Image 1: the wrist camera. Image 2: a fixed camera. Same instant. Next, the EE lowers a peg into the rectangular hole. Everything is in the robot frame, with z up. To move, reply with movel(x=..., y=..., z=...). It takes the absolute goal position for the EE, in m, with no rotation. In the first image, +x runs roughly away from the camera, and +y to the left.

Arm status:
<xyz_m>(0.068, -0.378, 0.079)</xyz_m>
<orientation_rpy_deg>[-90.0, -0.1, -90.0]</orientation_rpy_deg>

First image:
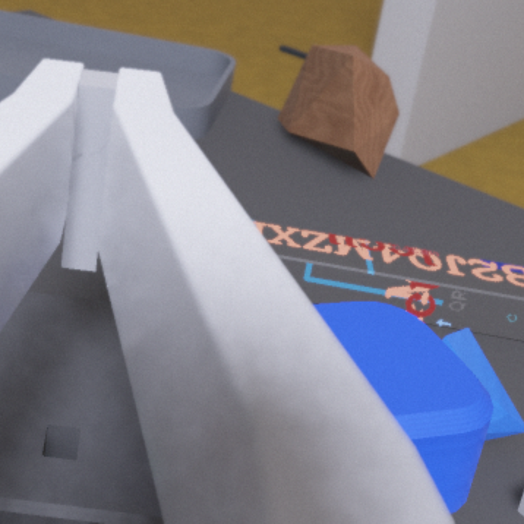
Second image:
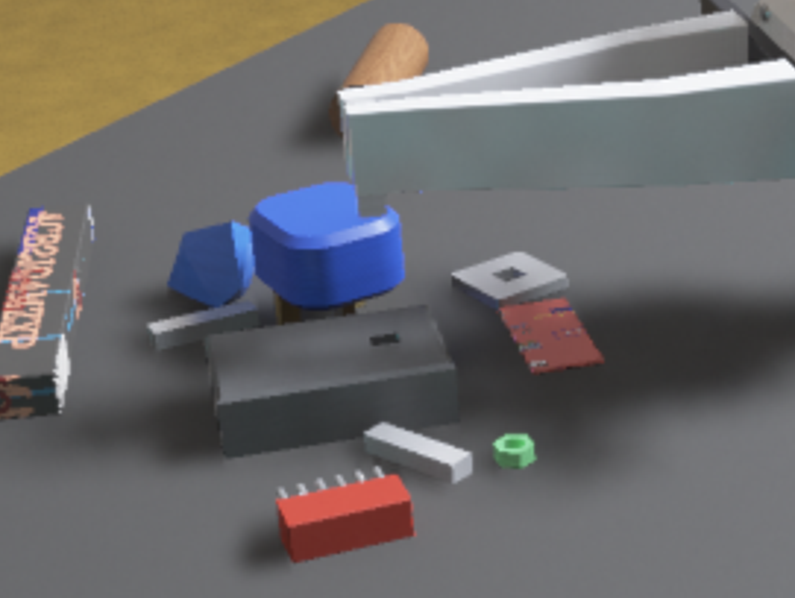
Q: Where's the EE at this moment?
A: (0.068, -0.378, 0.079)
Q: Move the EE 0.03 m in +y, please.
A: movel(x=0.068, y=-0.348, z=0.079)
